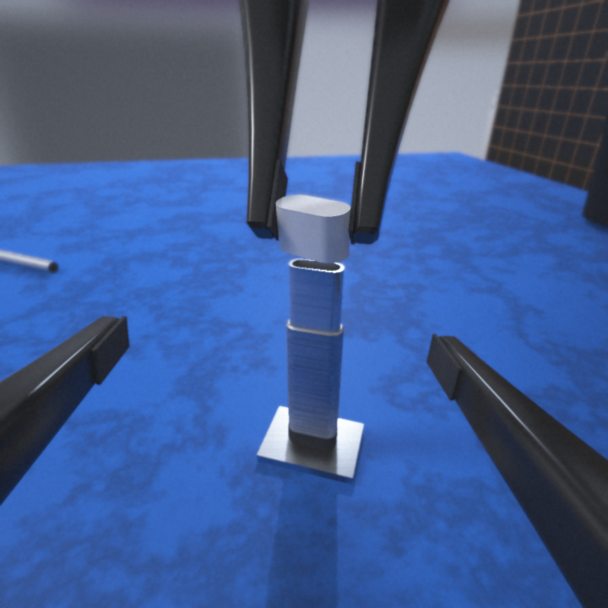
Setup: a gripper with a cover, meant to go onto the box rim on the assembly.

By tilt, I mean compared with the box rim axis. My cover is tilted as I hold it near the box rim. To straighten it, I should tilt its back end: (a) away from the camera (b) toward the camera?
a
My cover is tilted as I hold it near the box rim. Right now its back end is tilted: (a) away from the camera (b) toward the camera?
b
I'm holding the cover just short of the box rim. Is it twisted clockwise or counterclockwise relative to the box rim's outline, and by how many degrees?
Clockwise, 17 degrees.
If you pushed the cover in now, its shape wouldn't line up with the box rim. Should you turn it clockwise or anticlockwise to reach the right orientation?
Turn it anticlockwise.
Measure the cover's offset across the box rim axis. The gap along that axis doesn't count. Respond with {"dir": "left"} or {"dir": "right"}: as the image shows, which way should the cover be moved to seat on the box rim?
{"dir": "right"}
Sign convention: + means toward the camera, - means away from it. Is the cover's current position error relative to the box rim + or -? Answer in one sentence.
The error is +.
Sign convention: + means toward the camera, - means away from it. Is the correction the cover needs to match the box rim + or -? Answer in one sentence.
The correction is -.
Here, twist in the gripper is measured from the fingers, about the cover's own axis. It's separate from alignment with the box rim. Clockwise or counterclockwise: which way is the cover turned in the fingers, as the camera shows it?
clockwise
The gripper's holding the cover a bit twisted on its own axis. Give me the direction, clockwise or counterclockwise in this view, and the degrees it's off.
Clockwise, 21°
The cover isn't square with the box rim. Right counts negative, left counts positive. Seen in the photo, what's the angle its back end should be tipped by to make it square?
-3°
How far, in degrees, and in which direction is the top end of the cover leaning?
3° to the left
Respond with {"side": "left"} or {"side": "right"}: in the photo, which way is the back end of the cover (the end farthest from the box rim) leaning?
{"side": "left"}
